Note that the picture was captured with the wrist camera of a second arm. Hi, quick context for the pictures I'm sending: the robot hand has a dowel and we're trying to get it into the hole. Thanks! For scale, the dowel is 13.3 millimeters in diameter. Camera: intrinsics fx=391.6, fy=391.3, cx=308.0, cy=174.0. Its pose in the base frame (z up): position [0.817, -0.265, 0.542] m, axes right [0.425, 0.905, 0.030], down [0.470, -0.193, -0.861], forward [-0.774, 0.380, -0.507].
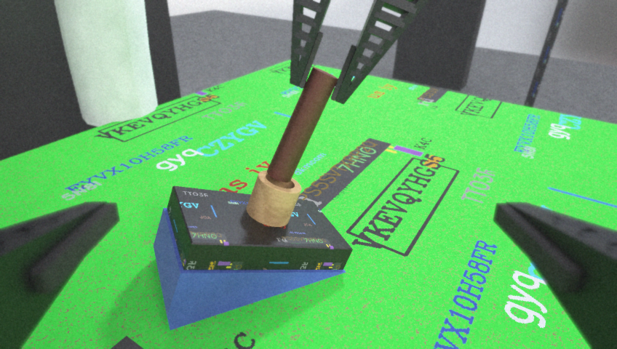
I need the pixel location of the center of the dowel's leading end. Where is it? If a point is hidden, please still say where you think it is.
(278, 175)
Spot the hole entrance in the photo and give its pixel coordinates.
(280, 180)
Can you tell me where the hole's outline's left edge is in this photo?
(265, 175)
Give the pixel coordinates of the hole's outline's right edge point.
(294, 186)
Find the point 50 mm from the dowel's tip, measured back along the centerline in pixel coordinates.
(319, 86)
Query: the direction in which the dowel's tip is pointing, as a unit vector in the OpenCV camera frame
[-0.41, 0.85, 0.33]
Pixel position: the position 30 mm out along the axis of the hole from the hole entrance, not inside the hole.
(300, 127)
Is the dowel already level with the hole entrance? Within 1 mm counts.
Yes
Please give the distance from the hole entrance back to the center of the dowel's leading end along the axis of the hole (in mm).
0.9 mm
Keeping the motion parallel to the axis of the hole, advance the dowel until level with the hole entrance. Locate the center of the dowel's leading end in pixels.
(278, 177)
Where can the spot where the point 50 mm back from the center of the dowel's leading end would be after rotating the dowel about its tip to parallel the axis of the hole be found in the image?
(313, 83)
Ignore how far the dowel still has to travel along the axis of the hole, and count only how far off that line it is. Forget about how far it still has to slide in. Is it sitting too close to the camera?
No
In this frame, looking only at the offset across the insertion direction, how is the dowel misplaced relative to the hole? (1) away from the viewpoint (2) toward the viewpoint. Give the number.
1
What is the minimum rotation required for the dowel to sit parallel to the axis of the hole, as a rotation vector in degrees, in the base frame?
[3, -2, 1]
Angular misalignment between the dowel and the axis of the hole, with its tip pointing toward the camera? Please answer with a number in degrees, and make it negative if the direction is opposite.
0
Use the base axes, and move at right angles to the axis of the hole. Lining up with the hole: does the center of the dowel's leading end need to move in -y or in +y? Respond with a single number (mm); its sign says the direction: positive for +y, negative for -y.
-0.5
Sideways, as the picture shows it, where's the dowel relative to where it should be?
Too far left
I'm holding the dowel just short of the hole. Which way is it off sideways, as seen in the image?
Left.
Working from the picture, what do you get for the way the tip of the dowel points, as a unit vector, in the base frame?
[-0.03, -0.41, -0.91]
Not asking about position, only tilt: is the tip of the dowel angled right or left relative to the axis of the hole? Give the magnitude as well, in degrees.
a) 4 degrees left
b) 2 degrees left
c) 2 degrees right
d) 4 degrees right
a
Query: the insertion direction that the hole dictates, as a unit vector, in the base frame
[0.00, -0.36, -0.93]
